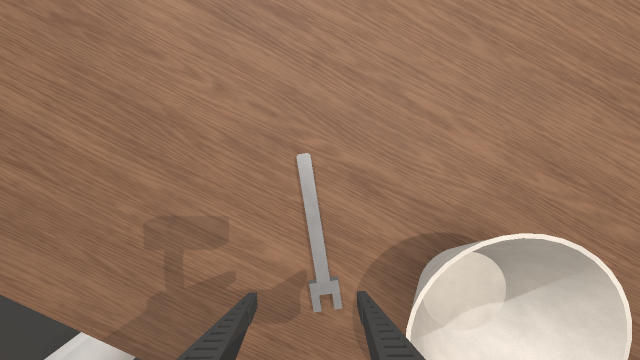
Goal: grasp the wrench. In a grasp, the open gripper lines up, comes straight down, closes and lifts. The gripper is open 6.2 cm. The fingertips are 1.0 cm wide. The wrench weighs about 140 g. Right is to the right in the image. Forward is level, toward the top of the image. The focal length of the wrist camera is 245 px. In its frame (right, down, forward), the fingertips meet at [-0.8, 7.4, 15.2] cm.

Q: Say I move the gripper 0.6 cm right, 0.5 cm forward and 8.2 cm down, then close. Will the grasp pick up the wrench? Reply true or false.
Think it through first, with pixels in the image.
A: Open fingertips: [286, 244] and [351, 243]
Their height above the table: 1.3 cm
Way in: clear.
Between the pads: nothing. They close 0.5 cm short of it.
Answer: false

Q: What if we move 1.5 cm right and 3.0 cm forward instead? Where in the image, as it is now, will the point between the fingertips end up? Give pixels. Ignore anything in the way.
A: [331, 253]

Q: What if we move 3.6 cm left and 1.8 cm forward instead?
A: [248, 272]

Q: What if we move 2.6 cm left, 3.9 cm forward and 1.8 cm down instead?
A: [269, 228]

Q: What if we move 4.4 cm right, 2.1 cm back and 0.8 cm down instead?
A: [373, 321]
